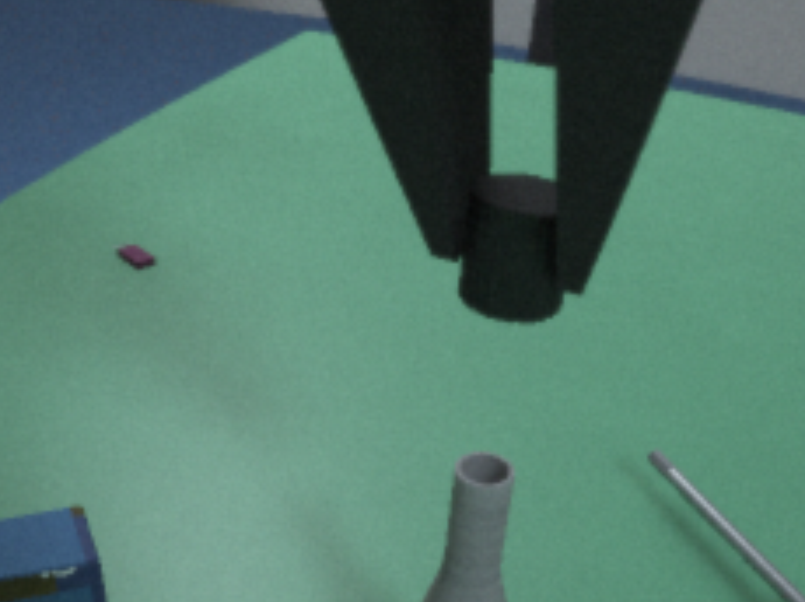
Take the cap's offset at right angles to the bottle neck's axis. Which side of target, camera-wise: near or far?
Near.
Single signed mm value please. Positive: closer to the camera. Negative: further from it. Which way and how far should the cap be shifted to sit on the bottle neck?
-2.7
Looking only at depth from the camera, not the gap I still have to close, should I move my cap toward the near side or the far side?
Toward the far side.
